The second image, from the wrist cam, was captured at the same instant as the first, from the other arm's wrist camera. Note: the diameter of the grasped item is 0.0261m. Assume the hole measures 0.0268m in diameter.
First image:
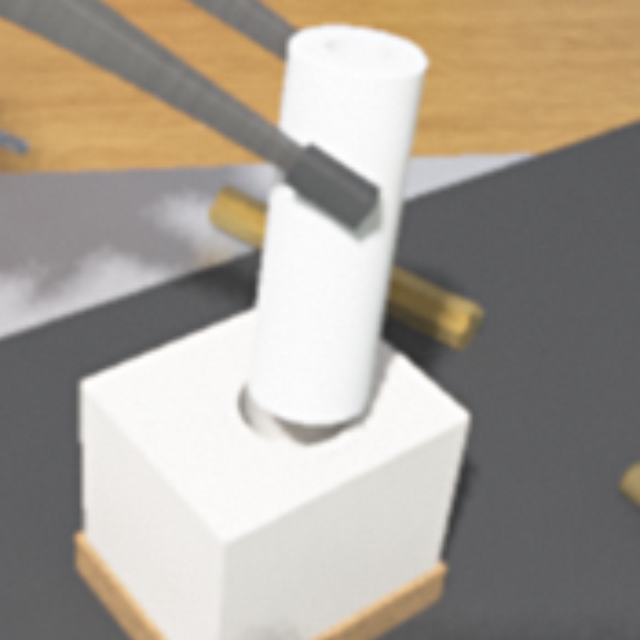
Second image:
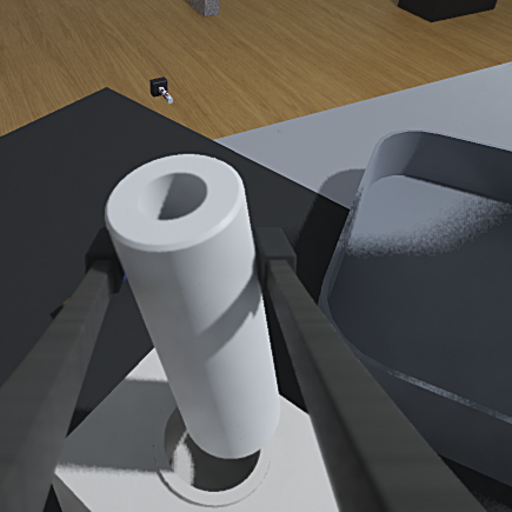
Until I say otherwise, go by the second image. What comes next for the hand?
Tilt the grasped item's upper end 11 degrees right, pivoting on its lower end. Move the grasped item 4.5 mm left and 3.8 mm toward the camera. Then guide it straight in.
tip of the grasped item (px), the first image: (308, 388)
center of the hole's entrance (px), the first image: (295, 404)
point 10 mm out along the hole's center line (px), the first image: (299, 371)
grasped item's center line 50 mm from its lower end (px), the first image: (339, 177)
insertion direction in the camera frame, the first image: [-0.09, 0.76, 0.64]
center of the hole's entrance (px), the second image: (212, 438)
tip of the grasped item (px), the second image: (231, 407)
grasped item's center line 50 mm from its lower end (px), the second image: (198, 288)
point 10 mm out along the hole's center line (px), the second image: (213, 420)
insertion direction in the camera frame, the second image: [0.00, 0.80, 0.60]
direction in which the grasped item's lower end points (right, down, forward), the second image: [0.19, 0.79, 0.59]
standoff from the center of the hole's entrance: 10.3 mm
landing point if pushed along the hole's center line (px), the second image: (229, 426)
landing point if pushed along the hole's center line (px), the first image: (304, 422)
